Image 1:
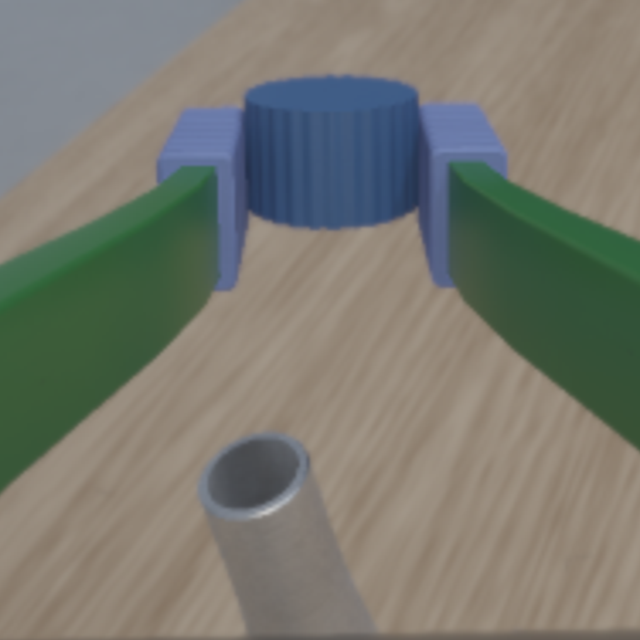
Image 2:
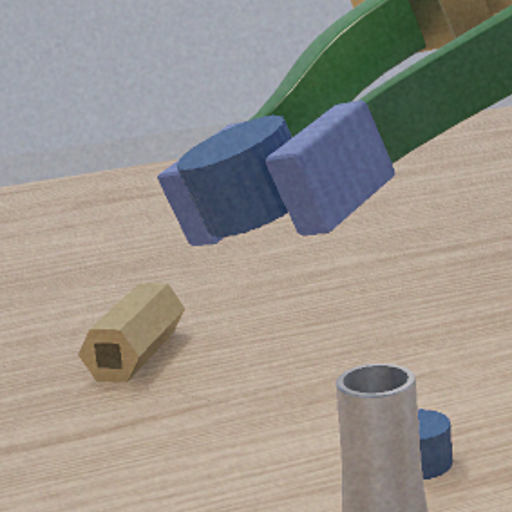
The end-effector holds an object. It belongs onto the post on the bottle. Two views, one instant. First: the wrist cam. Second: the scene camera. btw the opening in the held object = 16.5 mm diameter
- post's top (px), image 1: (252, 472)
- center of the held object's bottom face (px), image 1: (332, 202)
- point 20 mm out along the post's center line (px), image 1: (208, 346)
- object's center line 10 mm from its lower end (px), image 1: (331, 120)
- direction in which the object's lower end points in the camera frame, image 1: [0.02, 0.99, 0.16]
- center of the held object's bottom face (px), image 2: (260, 208)
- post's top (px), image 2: (375, 379)
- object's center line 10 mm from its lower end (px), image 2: (237, 159)
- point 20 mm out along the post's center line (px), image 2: (368, 274)
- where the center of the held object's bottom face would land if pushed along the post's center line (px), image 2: (275, 371)
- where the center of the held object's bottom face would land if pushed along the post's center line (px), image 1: (391, 406)
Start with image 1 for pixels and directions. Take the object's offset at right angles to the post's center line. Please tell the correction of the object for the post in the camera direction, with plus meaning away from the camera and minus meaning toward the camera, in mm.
-3 mm
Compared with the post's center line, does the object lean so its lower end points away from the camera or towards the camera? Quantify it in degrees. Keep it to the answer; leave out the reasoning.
11 degrees towards
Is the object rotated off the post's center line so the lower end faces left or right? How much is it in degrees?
15 degrees left
